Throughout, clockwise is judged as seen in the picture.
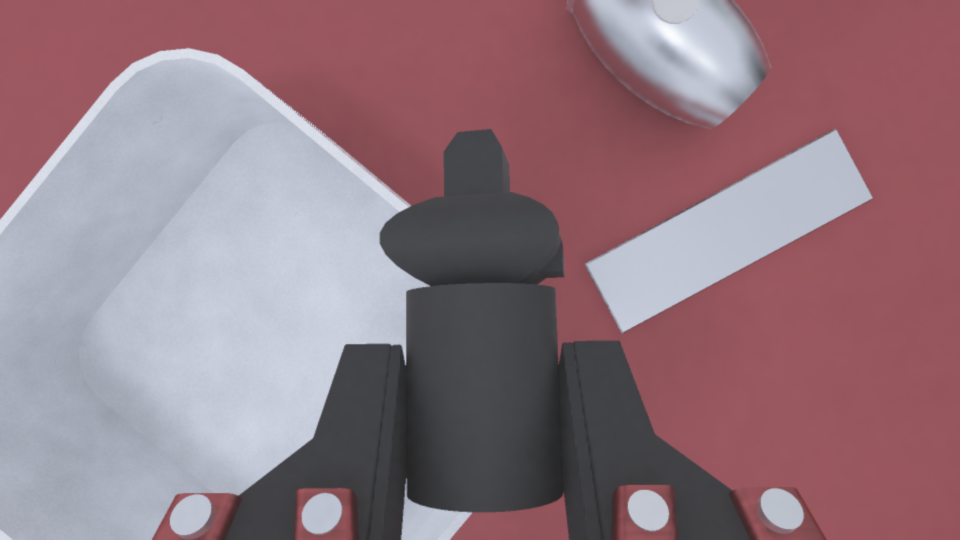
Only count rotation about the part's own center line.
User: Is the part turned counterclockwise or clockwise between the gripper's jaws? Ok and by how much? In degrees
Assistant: Counterclockwise, 10 degrees
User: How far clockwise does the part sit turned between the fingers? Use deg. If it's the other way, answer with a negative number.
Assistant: -10
